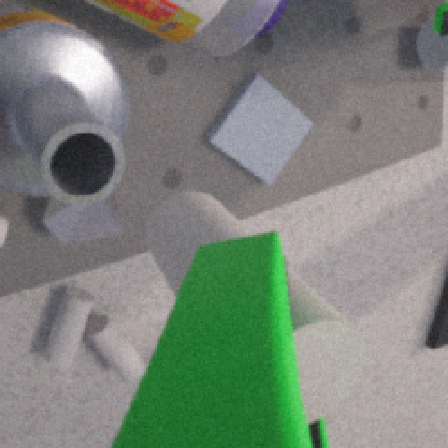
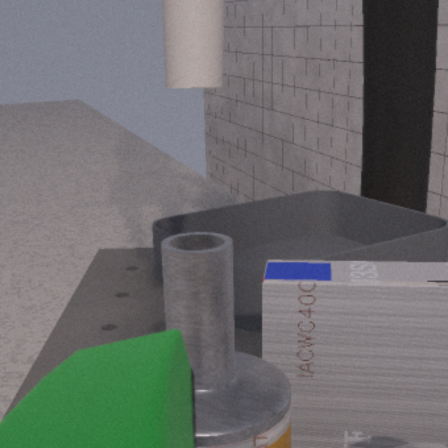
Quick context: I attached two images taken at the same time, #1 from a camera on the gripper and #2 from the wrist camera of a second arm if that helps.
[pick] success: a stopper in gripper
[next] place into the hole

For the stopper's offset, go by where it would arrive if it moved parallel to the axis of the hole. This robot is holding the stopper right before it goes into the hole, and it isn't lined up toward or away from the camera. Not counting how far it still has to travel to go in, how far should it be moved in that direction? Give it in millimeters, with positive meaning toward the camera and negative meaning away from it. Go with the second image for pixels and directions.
-6.4 mm

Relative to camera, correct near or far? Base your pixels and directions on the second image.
Far

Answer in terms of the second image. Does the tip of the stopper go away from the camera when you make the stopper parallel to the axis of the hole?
Yes

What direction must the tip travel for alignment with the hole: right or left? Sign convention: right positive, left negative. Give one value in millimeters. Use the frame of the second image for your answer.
-0.7

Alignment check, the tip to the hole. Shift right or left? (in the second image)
Left
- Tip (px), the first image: x=186, y=230
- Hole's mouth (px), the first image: x=83, y=165
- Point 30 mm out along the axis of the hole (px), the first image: x=130, y=225
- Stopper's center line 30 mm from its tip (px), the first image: x=276, y=342
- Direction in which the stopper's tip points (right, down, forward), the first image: [-0.44, -0.23, 0.87]
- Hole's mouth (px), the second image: x=196, y=242
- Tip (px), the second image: x=194, y=88
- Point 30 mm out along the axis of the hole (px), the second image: x=192, y=122
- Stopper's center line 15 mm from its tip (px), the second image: x=193, y=17
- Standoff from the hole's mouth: 38.4 mm
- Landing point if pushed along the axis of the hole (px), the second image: x=200, y=249
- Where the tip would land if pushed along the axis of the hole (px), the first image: x=111, y=152
